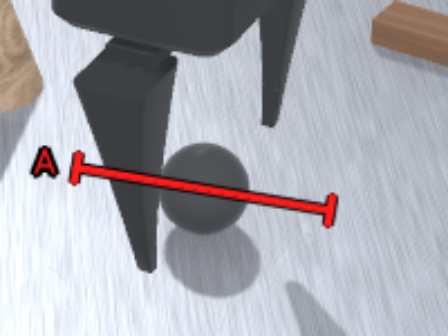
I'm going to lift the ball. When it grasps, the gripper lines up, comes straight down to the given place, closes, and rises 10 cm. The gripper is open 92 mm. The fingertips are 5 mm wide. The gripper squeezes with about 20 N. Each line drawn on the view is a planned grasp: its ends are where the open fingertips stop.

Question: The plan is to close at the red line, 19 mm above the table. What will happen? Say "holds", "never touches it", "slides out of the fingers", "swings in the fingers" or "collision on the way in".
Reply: holds
